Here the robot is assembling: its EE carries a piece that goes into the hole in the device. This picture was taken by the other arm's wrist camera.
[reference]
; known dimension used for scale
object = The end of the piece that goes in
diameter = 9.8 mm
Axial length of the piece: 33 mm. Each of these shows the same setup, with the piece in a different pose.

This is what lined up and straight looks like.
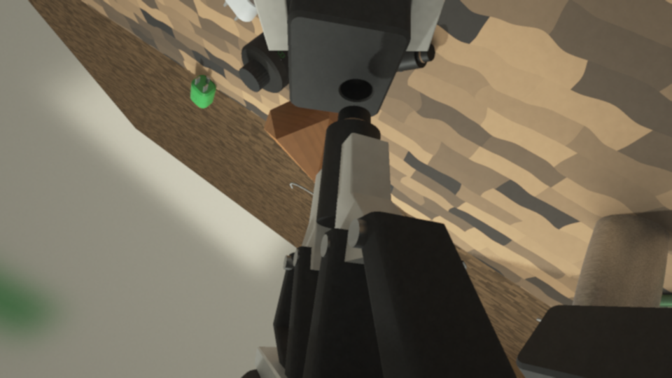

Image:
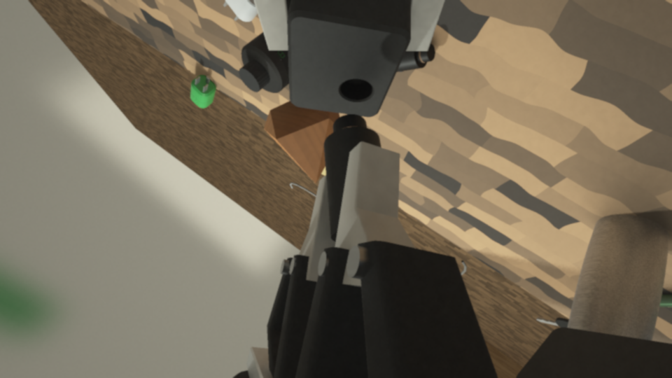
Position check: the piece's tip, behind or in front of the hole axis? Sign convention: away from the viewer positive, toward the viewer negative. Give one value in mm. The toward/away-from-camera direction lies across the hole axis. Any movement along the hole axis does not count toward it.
-0.6

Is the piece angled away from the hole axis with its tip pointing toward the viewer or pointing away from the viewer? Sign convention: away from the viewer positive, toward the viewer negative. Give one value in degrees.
+4.2

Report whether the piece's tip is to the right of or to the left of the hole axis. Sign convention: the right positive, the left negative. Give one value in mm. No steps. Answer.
-1.3

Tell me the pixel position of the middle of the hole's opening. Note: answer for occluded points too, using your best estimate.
(356, 91)

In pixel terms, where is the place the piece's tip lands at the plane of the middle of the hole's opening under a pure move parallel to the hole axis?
(352, 89)

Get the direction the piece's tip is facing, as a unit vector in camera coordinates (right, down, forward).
[-0.09, -0.90, 0.42]

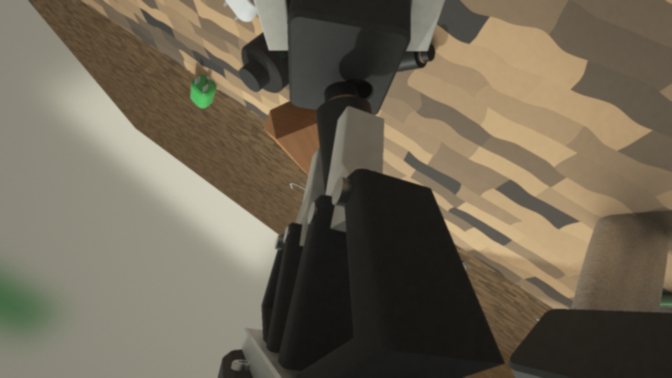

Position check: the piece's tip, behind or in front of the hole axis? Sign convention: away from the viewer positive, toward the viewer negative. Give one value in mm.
-4.2

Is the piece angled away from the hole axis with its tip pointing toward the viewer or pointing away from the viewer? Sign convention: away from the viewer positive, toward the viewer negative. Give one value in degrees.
-6.4

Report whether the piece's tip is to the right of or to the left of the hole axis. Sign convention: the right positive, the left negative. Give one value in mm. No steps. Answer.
-4.7

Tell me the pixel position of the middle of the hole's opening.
(356, 91)

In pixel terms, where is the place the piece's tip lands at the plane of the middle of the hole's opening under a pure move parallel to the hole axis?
(341, 80)

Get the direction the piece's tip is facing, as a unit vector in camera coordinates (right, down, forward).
[-0.13, -0.96, 0.24]

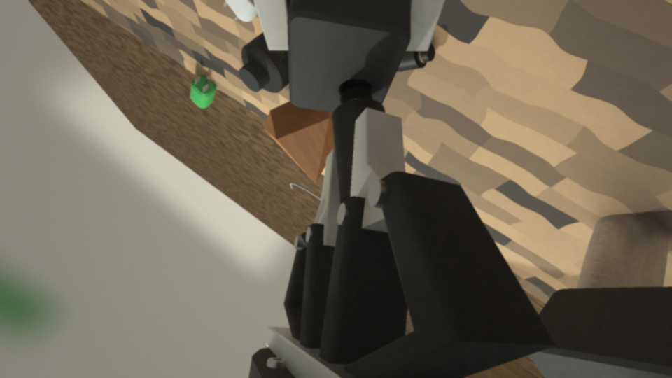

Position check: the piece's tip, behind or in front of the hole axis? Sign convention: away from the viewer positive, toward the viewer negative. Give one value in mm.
0.0

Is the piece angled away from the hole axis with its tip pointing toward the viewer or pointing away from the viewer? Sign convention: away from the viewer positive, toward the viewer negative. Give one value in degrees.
-0.3

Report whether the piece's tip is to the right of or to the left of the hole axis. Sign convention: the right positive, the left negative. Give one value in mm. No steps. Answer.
0.0

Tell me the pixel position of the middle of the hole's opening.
(356, 91)

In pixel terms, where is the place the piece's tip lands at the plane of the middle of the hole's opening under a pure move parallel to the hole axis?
(356, 91)

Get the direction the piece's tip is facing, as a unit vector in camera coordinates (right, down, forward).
[-0.09, -0.93, 0.35]
